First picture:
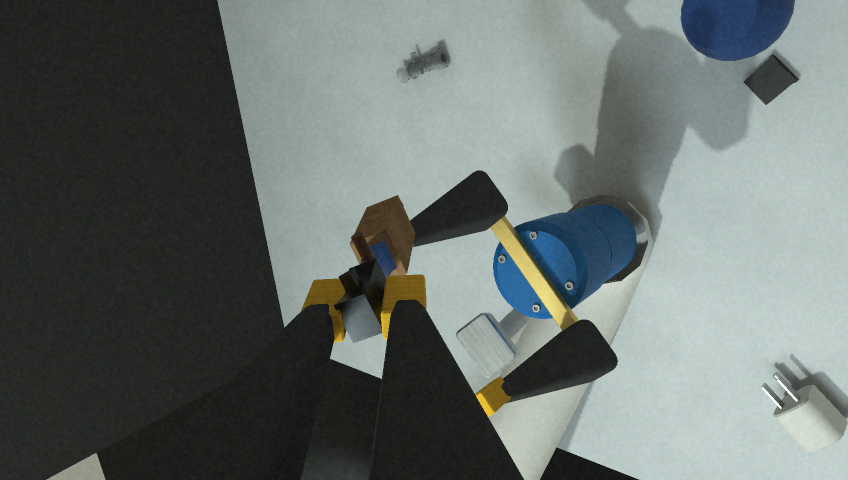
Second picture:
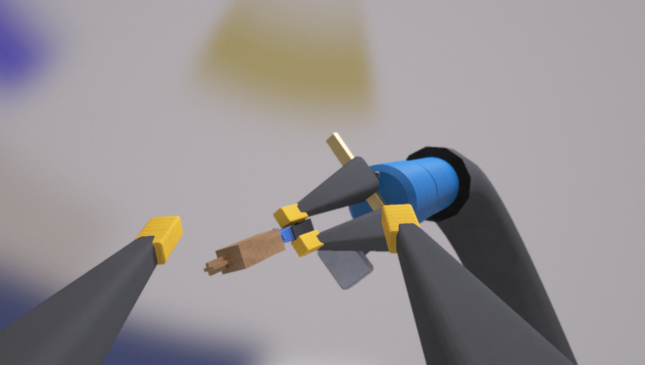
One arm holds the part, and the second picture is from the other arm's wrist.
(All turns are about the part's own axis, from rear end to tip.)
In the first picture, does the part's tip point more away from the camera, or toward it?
away
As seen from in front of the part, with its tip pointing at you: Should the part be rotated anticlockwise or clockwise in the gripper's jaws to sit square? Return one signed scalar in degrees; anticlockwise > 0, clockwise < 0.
20
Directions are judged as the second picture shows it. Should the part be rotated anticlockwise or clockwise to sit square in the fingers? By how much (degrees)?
anticlockwise, 20 degrees
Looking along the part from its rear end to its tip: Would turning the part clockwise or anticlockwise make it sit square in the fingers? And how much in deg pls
clockwise, 20 degrees
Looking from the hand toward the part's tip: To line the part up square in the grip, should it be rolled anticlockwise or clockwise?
clockwise
